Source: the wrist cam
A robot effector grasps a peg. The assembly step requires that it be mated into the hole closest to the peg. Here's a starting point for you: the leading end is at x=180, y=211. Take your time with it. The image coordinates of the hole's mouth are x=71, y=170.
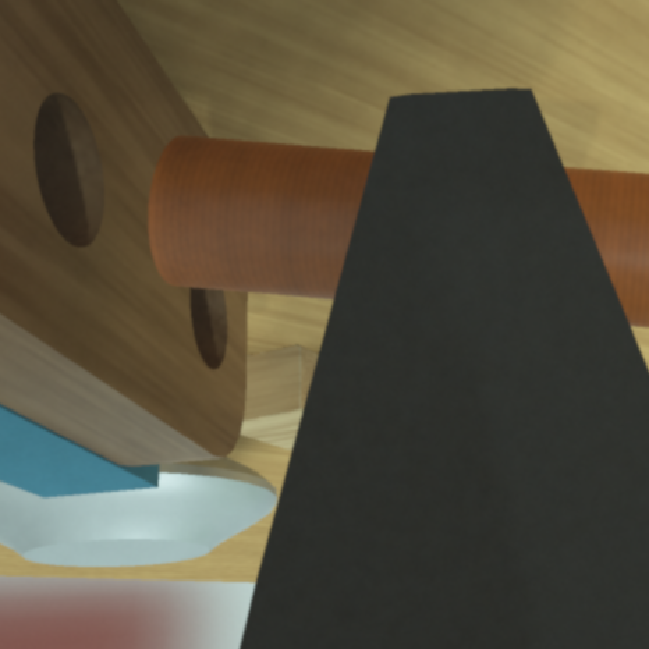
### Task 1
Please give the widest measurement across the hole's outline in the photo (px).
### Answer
157

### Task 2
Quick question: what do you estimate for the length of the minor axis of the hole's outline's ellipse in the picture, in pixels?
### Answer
66

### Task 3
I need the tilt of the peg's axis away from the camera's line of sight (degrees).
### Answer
67

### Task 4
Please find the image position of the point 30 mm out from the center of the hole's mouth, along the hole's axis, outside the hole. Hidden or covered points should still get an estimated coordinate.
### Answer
x=506, y=131

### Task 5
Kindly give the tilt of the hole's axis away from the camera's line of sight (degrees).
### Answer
67

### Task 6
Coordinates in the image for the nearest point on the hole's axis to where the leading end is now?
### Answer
x=172, y=161

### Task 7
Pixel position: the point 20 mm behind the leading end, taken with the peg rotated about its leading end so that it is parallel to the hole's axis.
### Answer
x=468, y=185

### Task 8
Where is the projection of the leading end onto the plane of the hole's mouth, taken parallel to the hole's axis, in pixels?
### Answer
x=80, y=220

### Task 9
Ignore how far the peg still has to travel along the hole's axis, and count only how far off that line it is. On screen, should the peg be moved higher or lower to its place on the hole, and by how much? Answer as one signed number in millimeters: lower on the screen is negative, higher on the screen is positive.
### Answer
+3.4 mm

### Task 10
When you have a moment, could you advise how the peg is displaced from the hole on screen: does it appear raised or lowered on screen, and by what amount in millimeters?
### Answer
Lowered, 3.4 mm

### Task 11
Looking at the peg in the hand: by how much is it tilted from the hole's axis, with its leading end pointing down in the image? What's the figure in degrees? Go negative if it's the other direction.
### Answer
-10

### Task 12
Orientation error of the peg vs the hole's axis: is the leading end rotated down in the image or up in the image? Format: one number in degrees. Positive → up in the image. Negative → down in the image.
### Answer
10

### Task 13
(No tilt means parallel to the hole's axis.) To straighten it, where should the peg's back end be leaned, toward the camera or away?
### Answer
It should be leaned away from the camera.

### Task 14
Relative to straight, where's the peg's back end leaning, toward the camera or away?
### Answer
It's leaning toward the camera.
